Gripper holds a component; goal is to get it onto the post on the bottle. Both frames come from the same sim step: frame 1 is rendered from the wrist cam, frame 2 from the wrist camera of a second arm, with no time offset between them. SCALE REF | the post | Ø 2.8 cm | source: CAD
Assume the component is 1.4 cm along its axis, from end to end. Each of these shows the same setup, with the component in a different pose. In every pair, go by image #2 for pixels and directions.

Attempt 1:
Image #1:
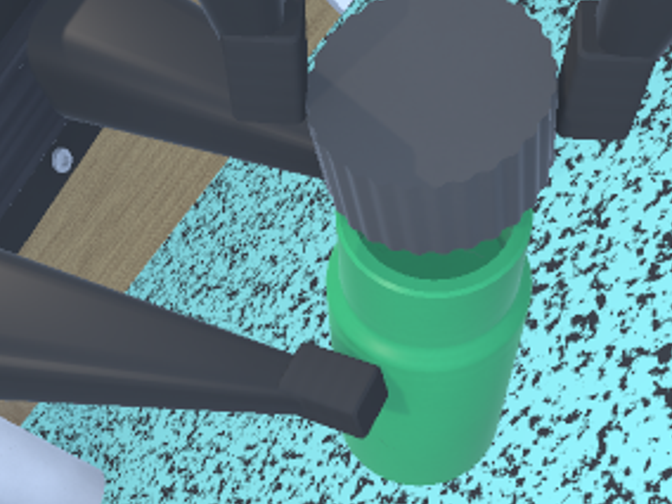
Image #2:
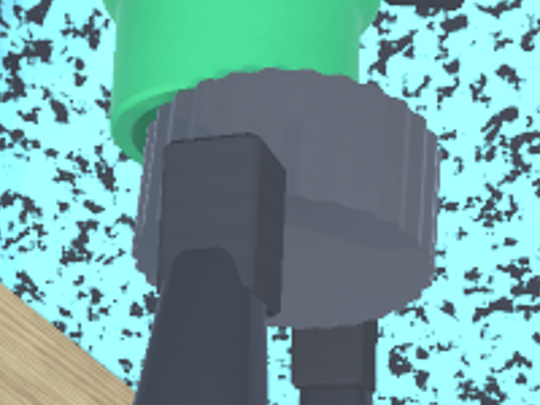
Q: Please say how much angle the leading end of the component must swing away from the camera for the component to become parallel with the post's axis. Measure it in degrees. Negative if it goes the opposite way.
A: -8
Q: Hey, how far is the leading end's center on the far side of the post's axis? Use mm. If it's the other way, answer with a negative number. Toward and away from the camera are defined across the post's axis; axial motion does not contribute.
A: -2
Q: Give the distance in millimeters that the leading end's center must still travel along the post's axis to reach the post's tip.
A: 2 mm

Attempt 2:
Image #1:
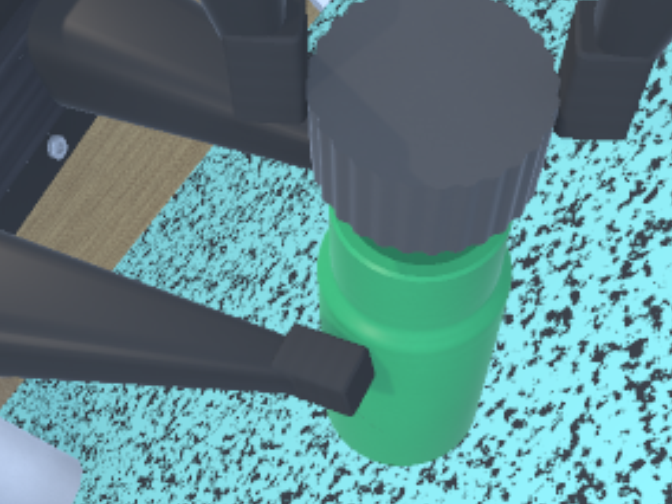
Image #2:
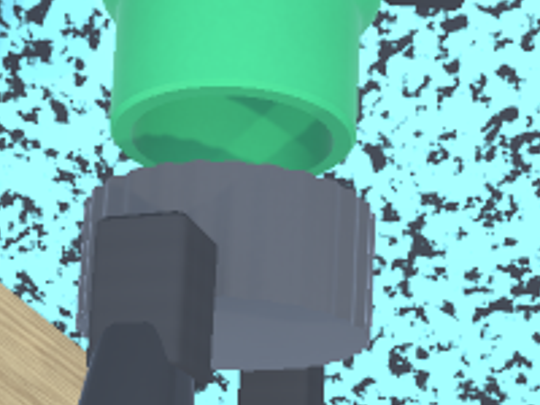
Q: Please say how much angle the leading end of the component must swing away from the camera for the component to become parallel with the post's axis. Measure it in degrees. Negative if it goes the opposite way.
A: 0
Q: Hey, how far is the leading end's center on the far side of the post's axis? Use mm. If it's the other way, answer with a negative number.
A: 0
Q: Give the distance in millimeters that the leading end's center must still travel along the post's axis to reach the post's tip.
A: 9 mm

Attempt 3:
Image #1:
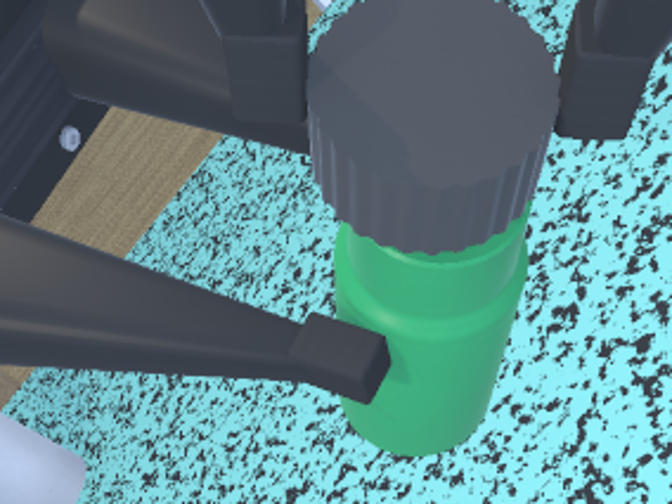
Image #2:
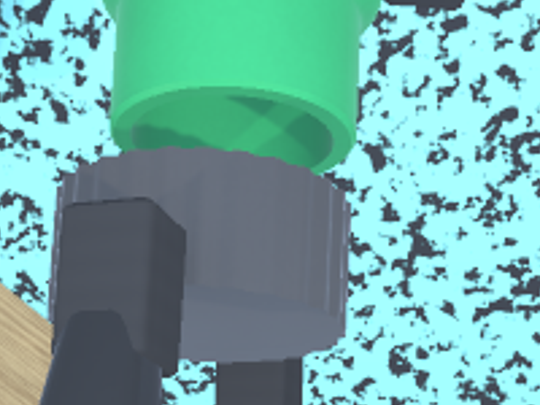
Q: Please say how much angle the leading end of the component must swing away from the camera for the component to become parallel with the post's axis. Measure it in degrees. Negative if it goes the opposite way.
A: 0
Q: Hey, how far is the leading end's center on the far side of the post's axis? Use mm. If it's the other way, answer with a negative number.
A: -2
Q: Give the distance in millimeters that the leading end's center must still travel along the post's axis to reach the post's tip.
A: 9 mm

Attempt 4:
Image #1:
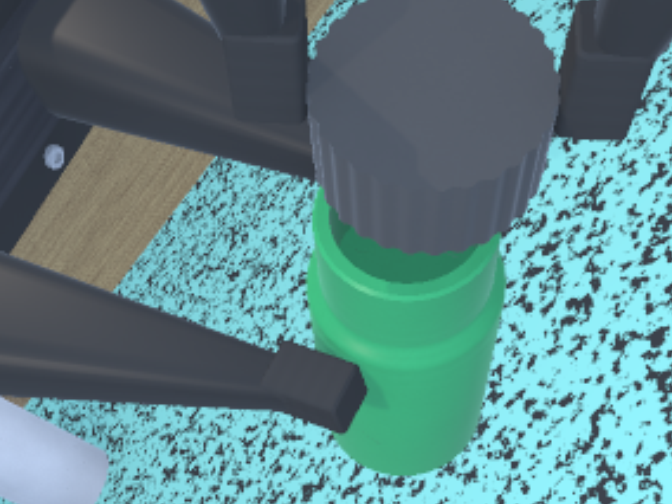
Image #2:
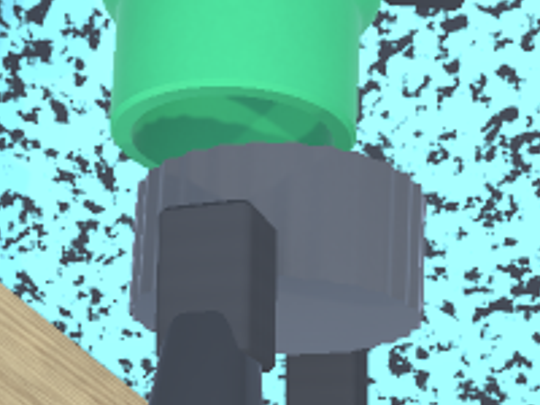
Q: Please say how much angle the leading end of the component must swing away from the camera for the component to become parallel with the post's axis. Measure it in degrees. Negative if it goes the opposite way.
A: 0
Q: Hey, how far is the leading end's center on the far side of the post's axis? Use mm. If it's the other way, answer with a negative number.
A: +1
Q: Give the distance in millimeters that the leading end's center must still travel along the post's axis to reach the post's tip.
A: 7 mm

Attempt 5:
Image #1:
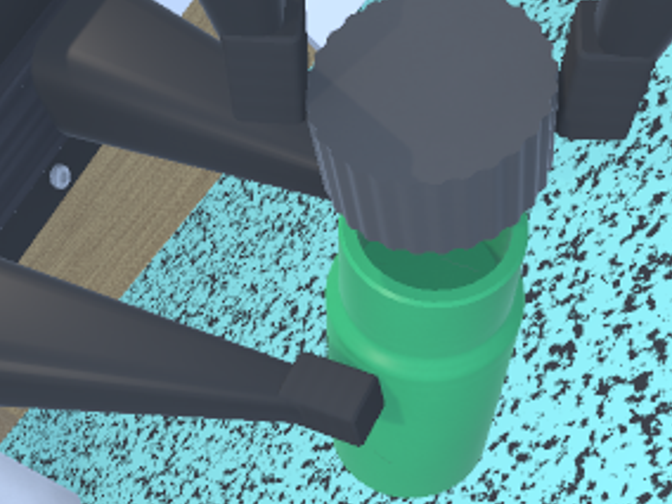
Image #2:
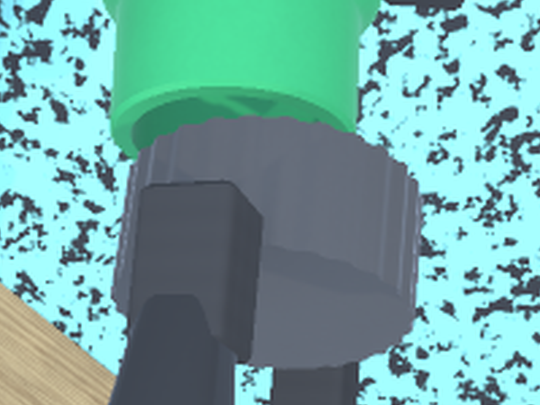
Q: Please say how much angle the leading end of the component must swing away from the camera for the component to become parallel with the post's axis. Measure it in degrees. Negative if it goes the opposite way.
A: -8
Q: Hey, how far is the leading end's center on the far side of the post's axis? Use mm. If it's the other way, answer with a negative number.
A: -2
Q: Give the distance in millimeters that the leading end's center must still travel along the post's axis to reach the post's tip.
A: 7 mm
